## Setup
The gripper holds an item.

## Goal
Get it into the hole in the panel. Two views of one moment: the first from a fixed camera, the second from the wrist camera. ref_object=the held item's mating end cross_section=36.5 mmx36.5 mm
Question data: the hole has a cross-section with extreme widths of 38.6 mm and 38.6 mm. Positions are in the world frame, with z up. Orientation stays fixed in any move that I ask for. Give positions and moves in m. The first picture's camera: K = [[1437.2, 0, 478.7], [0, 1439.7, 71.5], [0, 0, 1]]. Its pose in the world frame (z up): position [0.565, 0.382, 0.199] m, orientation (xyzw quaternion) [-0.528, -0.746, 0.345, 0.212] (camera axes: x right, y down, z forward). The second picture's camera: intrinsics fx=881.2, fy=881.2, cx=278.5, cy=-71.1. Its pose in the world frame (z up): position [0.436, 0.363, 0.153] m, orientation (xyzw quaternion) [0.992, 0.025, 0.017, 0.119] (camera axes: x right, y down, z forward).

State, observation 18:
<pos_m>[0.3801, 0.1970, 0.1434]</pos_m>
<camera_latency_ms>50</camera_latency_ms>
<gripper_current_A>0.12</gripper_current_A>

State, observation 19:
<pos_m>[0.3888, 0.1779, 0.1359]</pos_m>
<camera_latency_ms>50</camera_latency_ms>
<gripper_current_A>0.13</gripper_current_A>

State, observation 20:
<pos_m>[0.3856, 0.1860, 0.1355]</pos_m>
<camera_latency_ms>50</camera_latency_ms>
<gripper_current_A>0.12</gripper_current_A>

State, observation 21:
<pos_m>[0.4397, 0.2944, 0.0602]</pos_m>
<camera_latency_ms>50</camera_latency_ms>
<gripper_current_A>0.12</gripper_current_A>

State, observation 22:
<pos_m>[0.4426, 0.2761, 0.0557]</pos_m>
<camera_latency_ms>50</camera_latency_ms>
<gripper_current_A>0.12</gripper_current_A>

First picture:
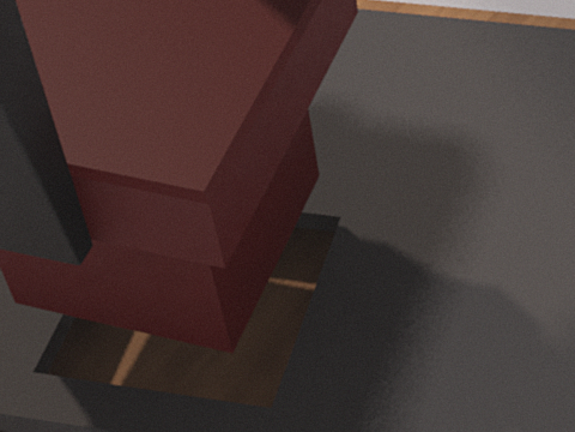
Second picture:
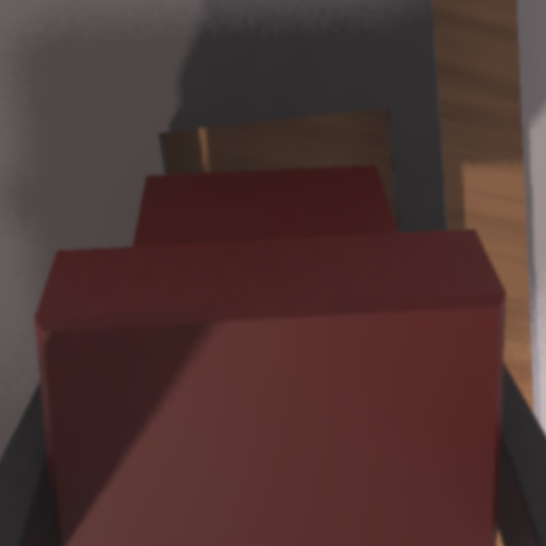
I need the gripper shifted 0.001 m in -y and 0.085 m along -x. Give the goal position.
[0.3576, 0.2751, 0.0557]

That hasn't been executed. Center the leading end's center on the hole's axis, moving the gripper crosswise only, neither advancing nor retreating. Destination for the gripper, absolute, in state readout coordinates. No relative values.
[0.4461, 0.2803, 0.0557]
